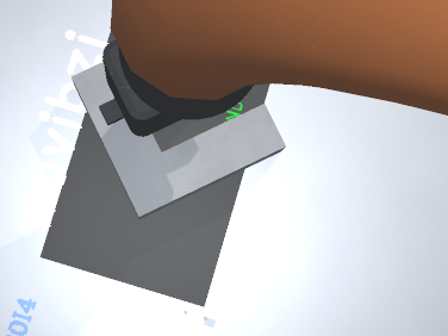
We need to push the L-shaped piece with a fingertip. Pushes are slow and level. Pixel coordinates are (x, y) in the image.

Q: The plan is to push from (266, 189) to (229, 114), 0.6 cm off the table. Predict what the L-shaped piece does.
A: It slides, and turns counterclockwise by about 30° (seen from above).
